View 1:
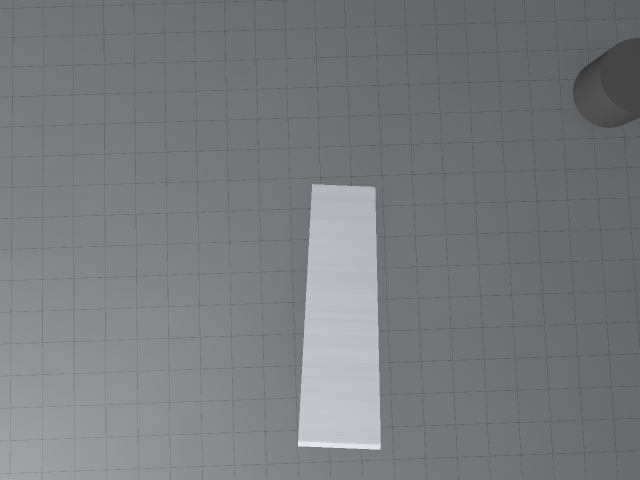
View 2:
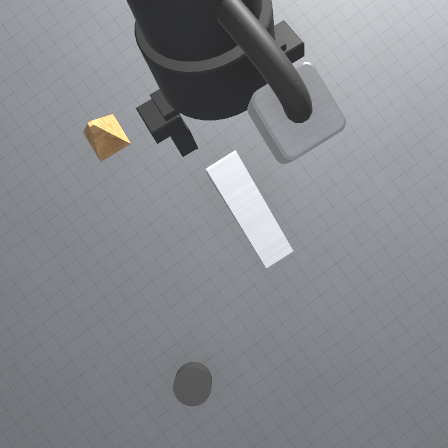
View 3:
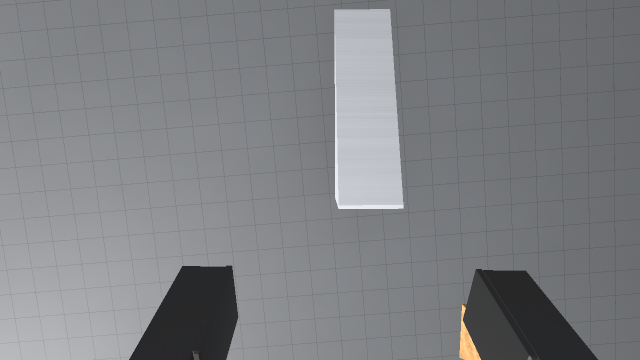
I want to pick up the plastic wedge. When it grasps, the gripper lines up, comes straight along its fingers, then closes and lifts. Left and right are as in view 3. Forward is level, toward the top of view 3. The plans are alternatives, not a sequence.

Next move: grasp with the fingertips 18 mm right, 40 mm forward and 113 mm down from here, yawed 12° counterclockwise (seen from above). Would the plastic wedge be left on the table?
No.

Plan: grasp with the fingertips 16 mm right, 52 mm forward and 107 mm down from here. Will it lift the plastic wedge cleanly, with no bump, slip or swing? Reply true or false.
true

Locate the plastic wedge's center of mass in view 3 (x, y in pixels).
[364, 132]

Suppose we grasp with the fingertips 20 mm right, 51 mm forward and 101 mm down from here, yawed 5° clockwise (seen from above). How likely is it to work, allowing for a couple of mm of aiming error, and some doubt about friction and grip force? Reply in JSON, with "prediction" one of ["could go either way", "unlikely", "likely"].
{"prediction": "likely"}

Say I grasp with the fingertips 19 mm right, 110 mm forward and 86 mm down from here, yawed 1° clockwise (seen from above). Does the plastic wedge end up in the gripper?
No

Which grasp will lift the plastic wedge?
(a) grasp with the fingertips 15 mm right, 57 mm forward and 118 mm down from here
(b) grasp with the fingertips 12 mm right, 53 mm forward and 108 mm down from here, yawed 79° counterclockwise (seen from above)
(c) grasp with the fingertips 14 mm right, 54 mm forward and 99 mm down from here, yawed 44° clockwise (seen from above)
(a)

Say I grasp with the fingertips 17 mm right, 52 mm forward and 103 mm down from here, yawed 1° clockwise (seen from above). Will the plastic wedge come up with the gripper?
Yes

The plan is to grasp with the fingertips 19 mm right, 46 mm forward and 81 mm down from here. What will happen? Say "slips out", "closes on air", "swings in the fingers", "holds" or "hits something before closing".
closes on air
